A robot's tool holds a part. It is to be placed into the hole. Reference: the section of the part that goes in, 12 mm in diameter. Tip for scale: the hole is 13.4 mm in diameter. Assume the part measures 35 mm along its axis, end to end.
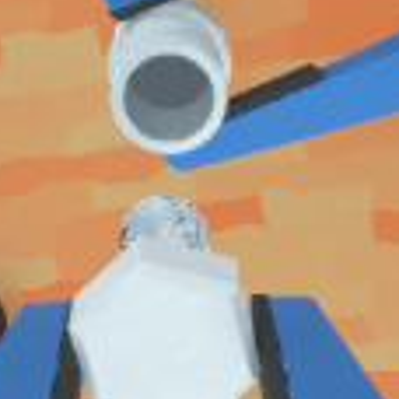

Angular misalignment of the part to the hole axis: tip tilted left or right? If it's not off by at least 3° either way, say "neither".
neither

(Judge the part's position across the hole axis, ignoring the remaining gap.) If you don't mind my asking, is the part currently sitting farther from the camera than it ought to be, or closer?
farther

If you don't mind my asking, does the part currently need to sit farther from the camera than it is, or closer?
closer
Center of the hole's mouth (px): (168, 98)
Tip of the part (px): (164, 234)
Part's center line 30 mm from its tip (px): (166, 337)
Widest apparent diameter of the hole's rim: 92 px
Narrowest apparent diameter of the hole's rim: 88 px
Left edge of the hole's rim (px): (123, 97)
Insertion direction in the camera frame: [0.01, -0.25, 0.97]
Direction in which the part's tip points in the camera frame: [-0.01, -0.25, 0.97]
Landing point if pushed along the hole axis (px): (165, 193)
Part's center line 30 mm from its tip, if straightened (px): (162, 336)
